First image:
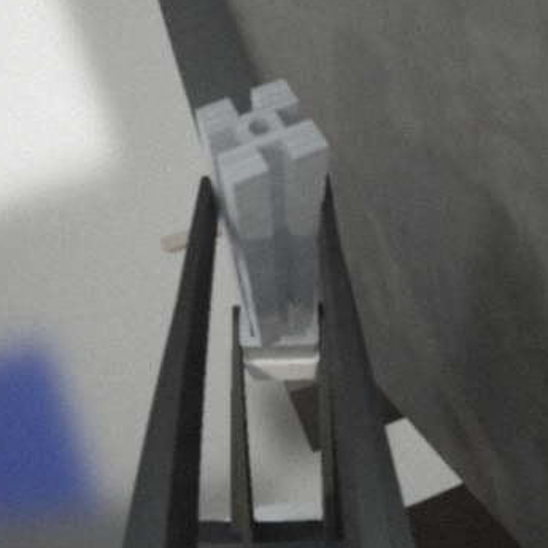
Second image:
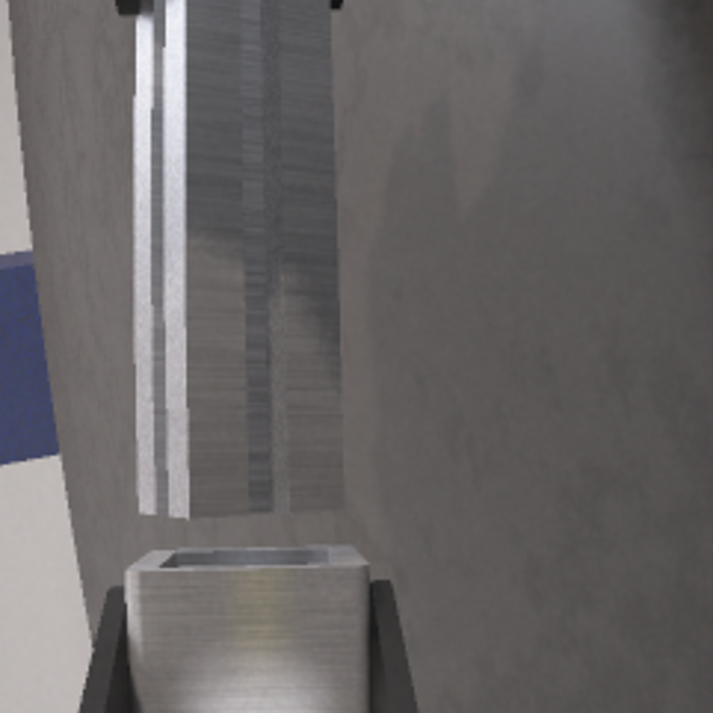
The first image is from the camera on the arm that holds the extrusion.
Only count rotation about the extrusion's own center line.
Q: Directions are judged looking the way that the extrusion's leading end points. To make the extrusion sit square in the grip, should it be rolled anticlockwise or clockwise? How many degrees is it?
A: 25° clockwise
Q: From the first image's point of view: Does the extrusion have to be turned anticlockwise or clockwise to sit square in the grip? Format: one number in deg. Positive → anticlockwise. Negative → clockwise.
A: -25
